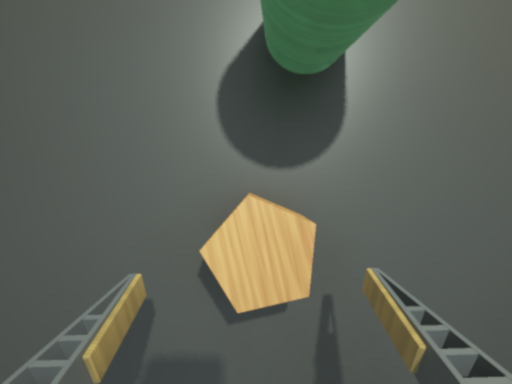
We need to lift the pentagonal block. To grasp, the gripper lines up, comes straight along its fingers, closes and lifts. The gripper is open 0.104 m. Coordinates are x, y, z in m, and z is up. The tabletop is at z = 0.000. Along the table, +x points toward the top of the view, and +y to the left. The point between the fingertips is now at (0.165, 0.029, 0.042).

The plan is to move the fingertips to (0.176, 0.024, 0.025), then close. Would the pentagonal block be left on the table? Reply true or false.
false
